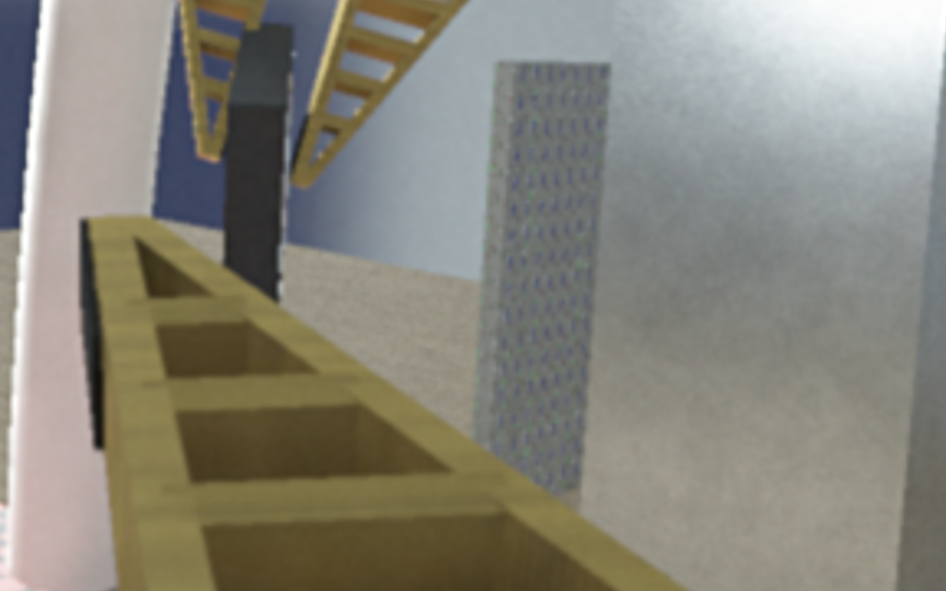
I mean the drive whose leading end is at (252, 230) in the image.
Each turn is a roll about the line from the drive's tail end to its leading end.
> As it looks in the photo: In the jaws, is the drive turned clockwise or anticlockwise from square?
Anticlockwise

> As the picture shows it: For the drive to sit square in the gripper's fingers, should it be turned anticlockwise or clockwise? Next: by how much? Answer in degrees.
Clockwise, 14.4°

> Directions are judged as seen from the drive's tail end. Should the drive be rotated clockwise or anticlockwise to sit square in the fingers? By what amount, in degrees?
Anticlockwise, 14.4°

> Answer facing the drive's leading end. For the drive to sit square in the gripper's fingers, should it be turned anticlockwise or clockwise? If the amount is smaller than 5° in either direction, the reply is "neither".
Clockwise
